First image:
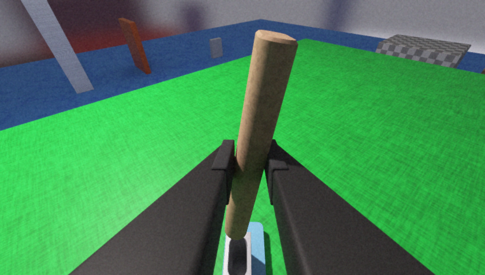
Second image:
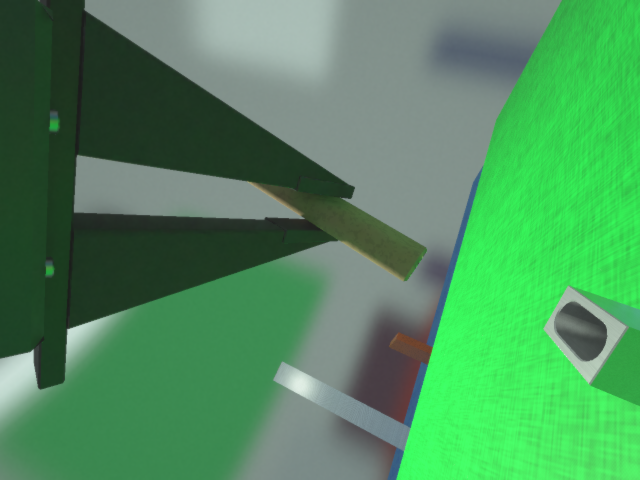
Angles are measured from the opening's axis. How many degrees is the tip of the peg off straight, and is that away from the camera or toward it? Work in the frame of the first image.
6°, toward the camera
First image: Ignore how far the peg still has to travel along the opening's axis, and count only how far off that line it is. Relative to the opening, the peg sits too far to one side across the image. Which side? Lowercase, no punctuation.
right
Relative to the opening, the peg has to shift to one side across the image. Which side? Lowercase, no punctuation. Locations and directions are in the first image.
left
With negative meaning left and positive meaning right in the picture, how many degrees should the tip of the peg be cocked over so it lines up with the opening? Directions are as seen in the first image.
11°
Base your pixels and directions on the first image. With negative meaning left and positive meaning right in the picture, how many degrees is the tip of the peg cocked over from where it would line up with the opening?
-11°
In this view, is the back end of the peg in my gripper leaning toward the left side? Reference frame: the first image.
No
